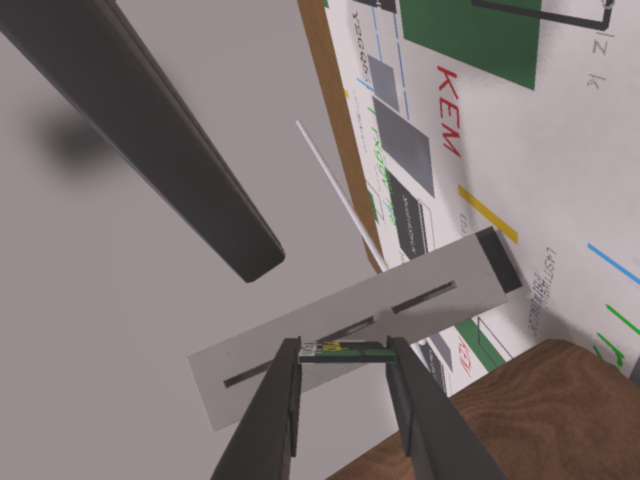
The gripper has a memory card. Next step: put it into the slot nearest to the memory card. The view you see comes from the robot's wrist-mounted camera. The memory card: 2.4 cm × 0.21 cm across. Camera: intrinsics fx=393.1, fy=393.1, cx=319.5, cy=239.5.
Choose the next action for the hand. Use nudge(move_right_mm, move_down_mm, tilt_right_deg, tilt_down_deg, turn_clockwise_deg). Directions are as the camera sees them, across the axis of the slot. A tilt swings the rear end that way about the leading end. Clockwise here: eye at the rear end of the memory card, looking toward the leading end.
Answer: nudge(0.8, -3.2, 0, 0, -23)
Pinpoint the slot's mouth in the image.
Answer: [342, 333]
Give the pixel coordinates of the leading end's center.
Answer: [341, 345]
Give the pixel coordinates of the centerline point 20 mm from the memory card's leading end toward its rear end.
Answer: [344, 352]
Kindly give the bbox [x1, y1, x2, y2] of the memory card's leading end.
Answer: [304, 341, 378, 348]
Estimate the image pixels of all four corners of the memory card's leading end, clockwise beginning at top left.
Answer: [304, 342], [378, 341], [378, 348], [304, 348]
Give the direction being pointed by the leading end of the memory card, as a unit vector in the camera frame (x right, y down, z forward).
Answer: [0.01, 0.16, 0.99]
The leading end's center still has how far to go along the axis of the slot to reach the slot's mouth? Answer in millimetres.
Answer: Can't tell exactly when looking along the axis: about 4 to 19 mm. A look from the side would help.
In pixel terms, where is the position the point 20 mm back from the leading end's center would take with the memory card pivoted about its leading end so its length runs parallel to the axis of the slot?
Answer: [344, 352]
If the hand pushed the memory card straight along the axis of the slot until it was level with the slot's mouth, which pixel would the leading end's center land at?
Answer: [340, 342]
